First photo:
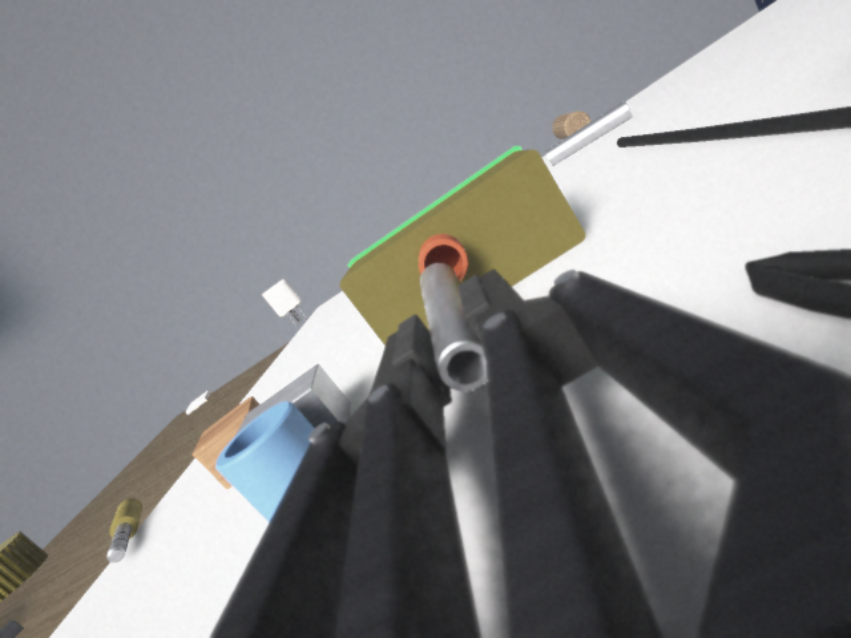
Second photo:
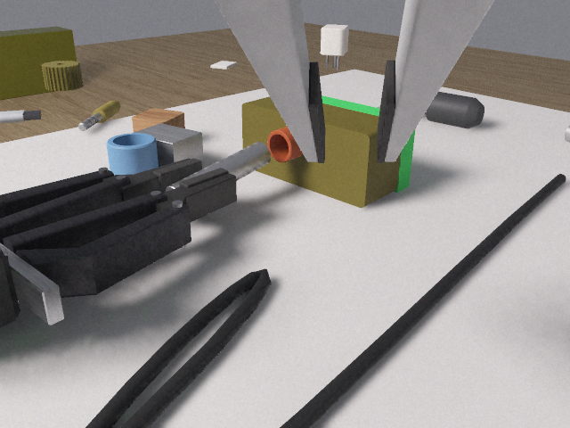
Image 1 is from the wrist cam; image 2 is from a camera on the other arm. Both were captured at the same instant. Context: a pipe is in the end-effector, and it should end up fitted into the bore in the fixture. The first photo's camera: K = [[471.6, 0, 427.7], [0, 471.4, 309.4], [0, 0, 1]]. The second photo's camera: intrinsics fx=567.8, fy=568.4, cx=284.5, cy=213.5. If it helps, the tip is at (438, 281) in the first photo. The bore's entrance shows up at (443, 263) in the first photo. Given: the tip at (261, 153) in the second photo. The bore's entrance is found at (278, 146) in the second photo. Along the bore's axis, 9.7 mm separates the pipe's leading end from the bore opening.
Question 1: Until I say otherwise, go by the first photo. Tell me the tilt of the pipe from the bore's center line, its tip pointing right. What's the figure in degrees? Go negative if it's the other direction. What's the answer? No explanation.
-5
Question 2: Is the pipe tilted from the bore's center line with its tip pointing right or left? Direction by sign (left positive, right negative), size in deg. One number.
5
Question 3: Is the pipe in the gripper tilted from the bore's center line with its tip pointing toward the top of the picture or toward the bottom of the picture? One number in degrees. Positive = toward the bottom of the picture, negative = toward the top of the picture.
-4
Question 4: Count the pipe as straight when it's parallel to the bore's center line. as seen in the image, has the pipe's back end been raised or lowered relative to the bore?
it's been lowered.
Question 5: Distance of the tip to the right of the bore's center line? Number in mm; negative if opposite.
-2.0
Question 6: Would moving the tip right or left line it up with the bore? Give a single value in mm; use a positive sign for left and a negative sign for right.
-2.0
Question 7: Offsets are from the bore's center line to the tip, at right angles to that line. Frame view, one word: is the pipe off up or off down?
down
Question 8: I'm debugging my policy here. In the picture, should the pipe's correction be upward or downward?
Upward
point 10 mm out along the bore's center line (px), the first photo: (444, 269)
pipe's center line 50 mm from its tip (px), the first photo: (457, 341)
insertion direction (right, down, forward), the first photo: [0.00, -0.31, 0.95]
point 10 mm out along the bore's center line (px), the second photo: (266, 151)
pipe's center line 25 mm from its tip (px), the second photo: (230, 169)
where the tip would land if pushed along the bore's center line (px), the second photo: (273, 149)
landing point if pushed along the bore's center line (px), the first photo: (438, 274)
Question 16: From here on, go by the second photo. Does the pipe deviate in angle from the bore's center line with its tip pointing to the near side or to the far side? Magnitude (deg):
near side, 1°
